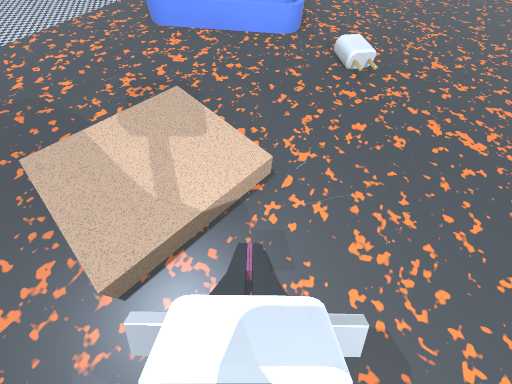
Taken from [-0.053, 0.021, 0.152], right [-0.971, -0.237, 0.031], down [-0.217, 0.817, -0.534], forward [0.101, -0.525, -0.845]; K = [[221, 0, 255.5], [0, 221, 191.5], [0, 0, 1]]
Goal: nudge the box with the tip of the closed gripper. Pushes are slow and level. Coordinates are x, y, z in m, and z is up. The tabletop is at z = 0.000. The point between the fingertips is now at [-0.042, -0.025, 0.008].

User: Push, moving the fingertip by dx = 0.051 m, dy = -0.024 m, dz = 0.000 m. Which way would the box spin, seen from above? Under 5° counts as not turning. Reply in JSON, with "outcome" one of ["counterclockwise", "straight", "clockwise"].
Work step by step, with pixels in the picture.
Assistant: The push goes from [249, 247] to [191, 200].
In the picture, it goes mostly left.
The center of mass is at [154, 166].
The push's line passes through the center of mass.
Pushing left, through the center of mass, slides it with almost no turn.
Answer: {"outcome": "straight"}
